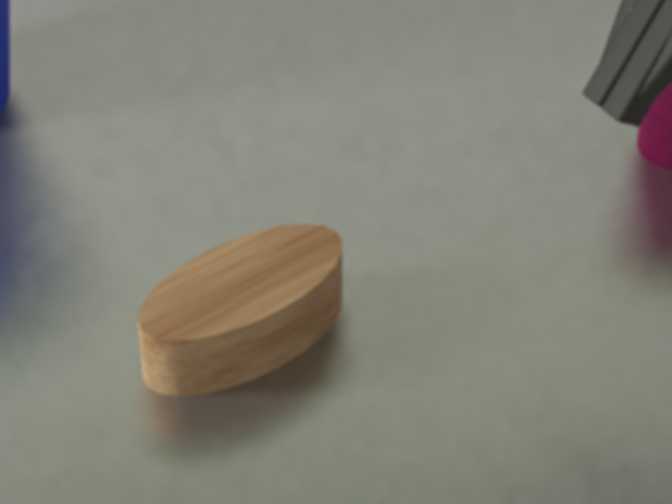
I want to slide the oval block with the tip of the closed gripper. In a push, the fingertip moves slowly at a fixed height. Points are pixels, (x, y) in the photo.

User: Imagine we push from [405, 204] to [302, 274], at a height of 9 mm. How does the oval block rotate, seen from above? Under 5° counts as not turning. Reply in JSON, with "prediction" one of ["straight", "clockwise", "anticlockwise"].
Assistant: {"prediction": "straight"}
